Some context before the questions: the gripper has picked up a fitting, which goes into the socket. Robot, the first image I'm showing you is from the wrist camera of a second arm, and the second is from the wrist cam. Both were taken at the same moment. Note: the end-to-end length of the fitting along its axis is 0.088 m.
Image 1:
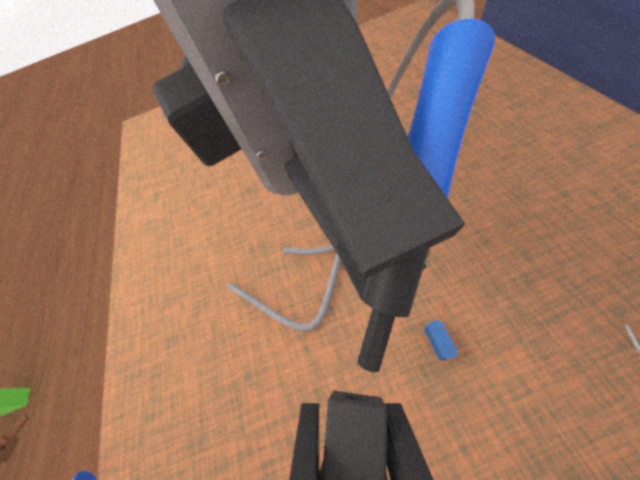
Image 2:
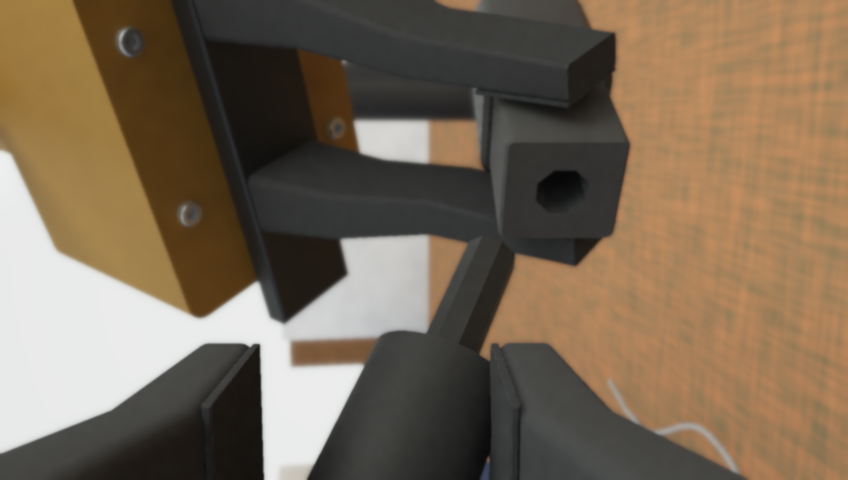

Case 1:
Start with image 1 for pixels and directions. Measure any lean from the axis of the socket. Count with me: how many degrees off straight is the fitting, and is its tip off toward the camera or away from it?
22 degrees, away from the camera.

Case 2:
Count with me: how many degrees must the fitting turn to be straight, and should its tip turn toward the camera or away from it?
22 degrees, toward the camera.

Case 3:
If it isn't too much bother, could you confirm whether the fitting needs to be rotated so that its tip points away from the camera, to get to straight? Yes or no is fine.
No

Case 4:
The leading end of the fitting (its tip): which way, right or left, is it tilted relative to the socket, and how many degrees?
Left, 13°

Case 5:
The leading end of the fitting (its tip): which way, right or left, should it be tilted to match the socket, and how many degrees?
Right, 13°

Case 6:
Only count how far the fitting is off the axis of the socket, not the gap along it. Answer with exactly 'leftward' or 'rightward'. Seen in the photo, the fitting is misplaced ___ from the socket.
rightward

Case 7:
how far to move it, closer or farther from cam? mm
farther, 10.0 mm

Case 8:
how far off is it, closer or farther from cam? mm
closer, 10.0 mm
